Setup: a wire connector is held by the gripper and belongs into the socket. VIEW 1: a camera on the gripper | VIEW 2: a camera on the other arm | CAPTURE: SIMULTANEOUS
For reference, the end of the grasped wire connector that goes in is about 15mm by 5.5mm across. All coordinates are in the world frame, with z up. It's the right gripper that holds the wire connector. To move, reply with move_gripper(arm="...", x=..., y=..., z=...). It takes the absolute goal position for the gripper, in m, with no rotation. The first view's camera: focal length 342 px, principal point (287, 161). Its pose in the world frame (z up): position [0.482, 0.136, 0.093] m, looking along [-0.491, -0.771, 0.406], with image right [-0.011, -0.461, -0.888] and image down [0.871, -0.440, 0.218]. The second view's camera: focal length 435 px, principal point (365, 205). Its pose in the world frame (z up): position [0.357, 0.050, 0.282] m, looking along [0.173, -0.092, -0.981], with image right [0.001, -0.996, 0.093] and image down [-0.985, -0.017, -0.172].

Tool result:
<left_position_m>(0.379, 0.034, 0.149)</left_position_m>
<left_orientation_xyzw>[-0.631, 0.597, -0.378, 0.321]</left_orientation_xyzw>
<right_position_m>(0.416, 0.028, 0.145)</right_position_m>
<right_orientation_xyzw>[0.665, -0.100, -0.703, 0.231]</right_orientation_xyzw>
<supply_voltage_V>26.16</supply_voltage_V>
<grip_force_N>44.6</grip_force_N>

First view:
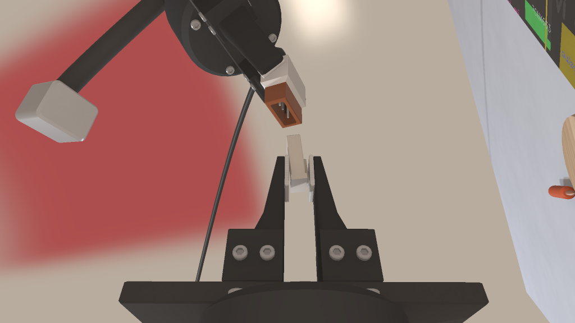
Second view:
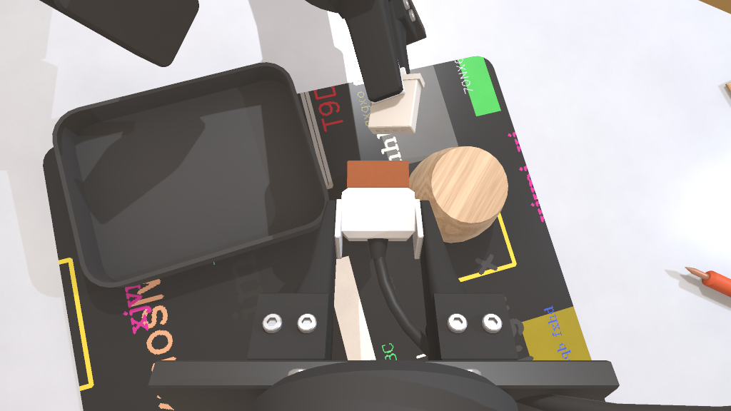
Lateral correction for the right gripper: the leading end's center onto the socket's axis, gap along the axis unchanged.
move_gripper(arm="right", x=0.416, y=0.033, z=0.147)
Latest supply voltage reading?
26.16 V
